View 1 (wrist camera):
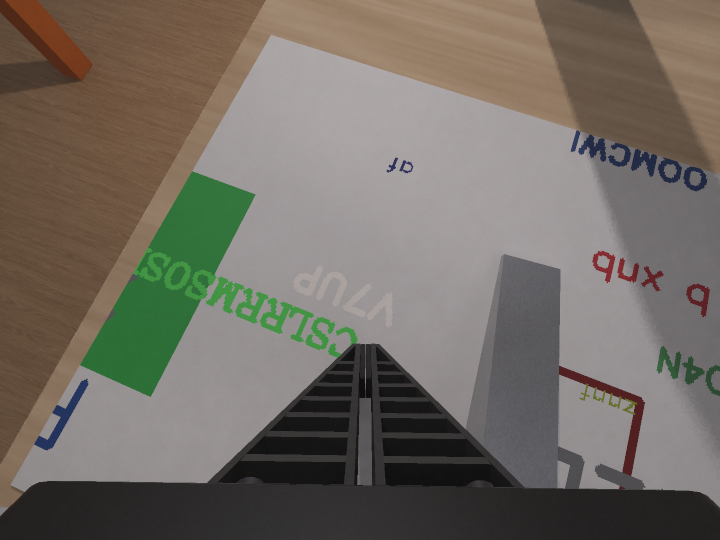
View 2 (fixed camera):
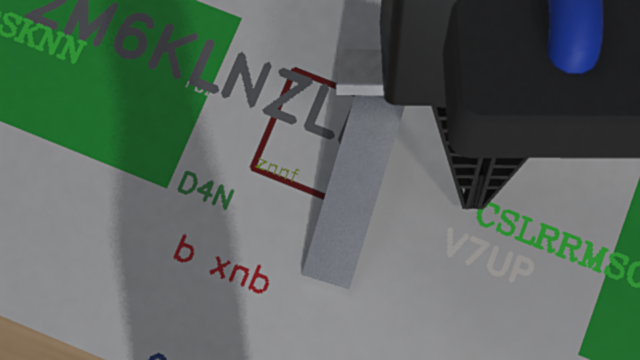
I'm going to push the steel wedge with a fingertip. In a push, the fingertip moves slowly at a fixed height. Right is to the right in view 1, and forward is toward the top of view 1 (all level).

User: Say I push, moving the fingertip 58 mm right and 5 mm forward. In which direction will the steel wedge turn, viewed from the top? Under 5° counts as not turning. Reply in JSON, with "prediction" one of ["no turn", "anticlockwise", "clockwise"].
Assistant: {"prediction": "clockwise"}
